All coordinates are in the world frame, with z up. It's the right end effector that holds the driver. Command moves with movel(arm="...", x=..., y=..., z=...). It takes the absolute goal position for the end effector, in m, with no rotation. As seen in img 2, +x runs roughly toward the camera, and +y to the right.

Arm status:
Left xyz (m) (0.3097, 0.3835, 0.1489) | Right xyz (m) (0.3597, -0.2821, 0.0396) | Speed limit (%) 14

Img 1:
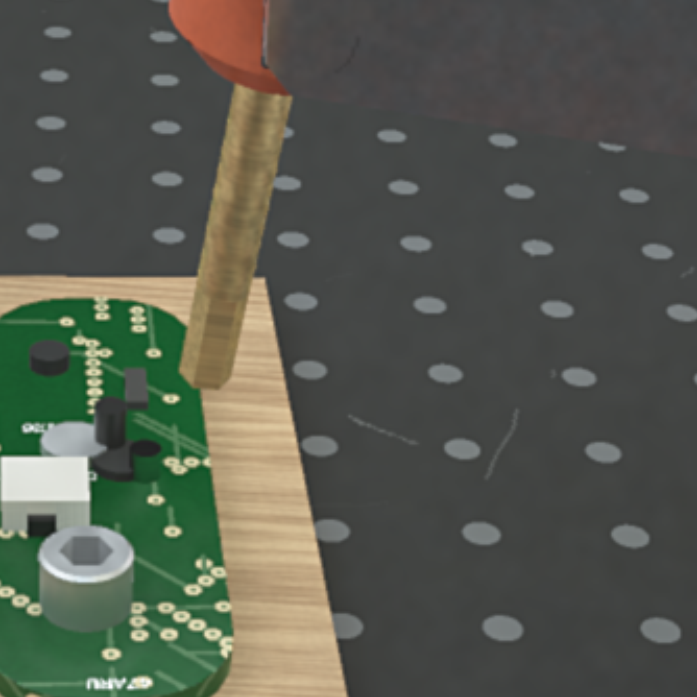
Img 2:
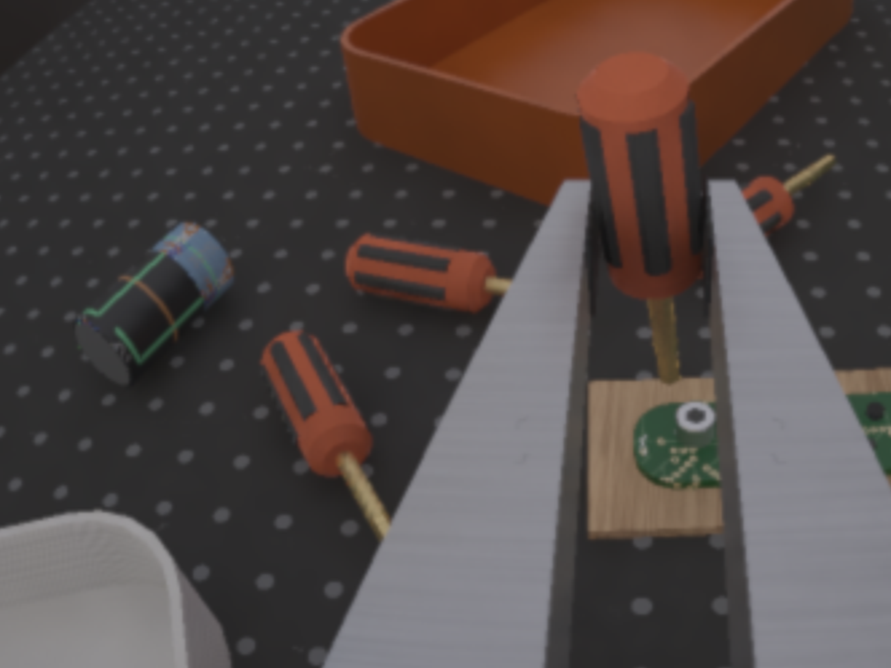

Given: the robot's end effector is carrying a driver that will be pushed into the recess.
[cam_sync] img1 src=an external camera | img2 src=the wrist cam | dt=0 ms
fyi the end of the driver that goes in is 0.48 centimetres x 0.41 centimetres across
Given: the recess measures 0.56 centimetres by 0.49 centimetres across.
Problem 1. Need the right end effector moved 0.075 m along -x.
movel(arm="right", x=0.2847, y=-0.2821, z=0.0396)
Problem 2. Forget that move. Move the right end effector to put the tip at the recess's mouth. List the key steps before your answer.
Now at (0.3597, -0.2821, 0.0396)
Move by (-0.0105, 0.0073, -0.0249)
x: 0.3597 - 0.0105 = 0.3492
y: -0.2821 + 0.0073 = -0.2748
z: 0.0396 - 0.0249 = 0.0147
Answer: movel(arm="right", x=0.3492, y=-0.2748, z=0.0147)
